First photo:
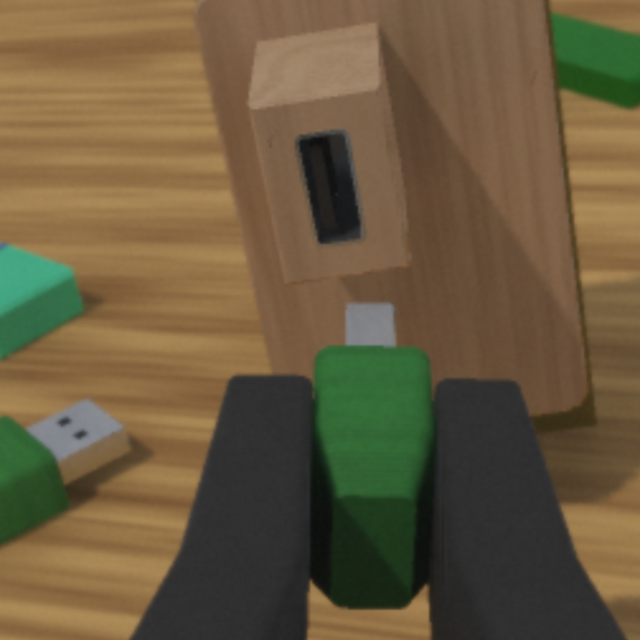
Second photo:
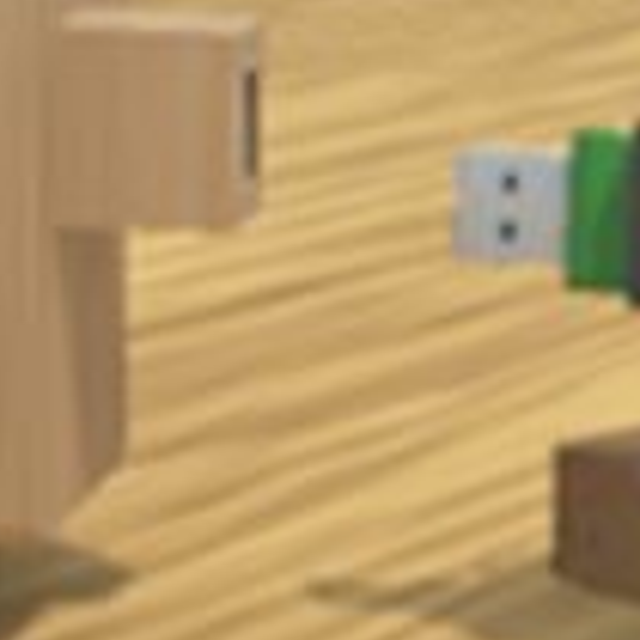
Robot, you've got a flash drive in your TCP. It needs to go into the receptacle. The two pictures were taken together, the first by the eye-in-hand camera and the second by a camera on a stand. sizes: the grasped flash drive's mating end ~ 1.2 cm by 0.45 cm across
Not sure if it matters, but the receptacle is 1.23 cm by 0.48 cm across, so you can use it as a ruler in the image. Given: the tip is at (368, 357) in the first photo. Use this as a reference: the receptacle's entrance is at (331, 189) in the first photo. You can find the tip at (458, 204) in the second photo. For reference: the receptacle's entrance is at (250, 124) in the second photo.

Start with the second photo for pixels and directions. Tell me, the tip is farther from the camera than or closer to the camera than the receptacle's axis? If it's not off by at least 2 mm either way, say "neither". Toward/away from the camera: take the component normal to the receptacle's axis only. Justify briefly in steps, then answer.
The second photo: tip at (458, 204), receptacle at (250, 124)
The first photo: tip at (368, 357), receptacle at (331, 189)
Let g be the gap along the axis, d the offset away from the second photo's camera, and s the offset downward in the second photo
s ≈ 7.4 mm
In the second photo it looks 22.4 mm out along the axis: 0.98 g + 0.21 d = 22.4
In the first photo it looks 3.9 mm across the axis (right is positive): 1.0 d + 0.01 s = 3.9
Solving: g = 22.0 mm, d = 3.8 mm
=> farther

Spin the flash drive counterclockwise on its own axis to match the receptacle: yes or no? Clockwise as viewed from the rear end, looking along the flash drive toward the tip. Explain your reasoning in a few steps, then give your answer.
Across its tip, its midline runs from (455, 261) to (461, 147)
Matched to the receptacle, that would run from (457, 260) to (459, 148)
So it's rolled about 11° clockwise
=> yes

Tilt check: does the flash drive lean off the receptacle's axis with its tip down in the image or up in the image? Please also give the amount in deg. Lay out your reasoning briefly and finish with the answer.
Tip at (458, 204)
10 mm back along its center line: (552, 209)
If it were straight, that would be at (552, 209)
The difference has a component of 0.0 px up in the image
At about 9.5 px/mm, that's 0.0 / 9.5 = 0.0 mm
Its rear end leans asin(0.0 / 10) = 0° that way
=> 0 deg

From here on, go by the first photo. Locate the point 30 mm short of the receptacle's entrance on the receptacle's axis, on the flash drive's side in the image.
(327, 330)

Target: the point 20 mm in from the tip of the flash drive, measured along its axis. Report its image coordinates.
(370, 478)

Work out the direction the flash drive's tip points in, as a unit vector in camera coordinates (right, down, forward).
[0.02, -0.48, 0.88]

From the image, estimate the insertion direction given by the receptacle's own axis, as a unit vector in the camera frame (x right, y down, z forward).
[0.02, -0.48, 0.88]

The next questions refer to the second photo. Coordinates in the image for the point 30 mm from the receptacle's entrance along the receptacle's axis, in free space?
(531, 137)

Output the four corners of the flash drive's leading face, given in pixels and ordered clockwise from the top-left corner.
(458, 147), (464, 148), (459, 261), (452, 261)

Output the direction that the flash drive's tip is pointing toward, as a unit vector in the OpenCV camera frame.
[-0.98, -0.05, 0.17]

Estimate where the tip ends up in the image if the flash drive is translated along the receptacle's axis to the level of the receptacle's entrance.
(254, 194)

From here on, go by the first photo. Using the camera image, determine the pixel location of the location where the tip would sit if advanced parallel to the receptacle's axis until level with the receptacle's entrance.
(366, 252)

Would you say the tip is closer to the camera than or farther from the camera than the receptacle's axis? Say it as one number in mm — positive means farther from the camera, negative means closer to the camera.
7.5
